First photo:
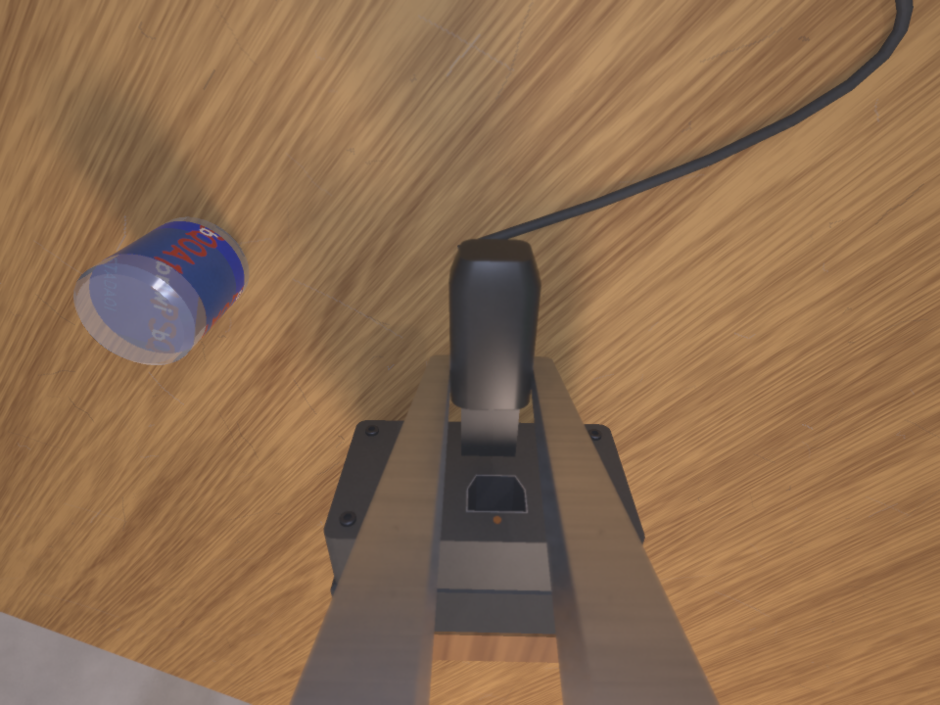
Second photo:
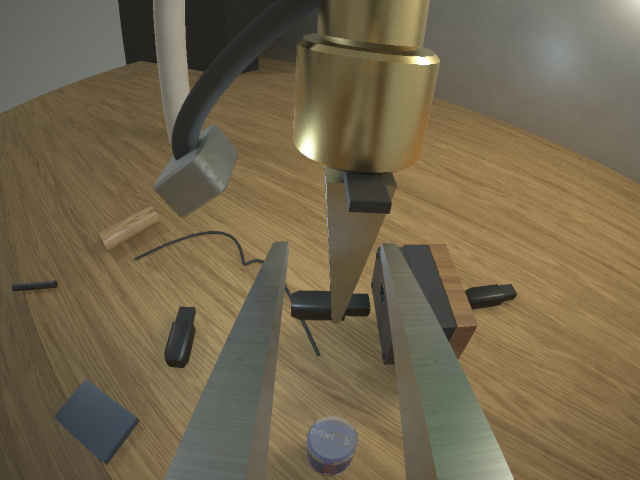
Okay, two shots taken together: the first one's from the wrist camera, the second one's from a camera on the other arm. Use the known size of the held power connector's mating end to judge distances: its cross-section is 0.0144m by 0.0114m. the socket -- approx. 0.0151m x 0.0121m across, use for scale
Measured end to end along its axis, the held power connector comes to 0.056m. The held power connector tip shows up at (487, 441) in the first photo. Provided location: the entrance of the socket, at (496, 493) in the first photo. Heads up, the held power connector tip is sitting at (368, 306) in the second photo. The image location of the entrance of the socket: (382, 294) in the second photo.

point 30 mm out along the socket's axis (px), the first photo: (501, 404)
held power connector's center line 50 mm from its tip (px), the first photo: (494, 275)
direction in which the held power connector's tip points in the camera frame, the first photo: [-0.01, 0.82, 0.57]
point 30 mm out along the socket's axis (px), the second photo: (340, 294)
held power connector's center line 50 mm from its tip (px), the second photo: (299, 305)
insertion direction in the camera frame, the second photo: [1.00, 0.00, 0.04]
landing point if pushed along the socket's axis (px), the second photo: (380, 305)
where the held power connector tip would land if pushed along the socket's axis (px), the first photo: (487, 465)
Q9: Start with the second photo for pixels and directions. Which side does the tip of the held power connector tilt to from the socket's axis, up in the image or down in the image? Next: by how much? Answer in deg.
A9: down, 1°
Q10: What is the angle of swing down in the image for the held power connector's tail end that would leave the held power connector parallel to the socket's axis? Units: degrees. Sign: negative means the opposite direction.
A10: +1
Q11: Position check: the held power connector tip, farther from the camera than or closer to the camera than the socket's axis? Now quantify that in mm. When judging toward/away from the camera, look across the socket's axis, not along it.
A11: farther, 6.2 mm
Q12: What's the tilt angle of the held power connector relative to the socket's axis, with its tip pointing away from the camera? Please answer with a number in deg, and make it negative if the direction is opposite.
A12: +1
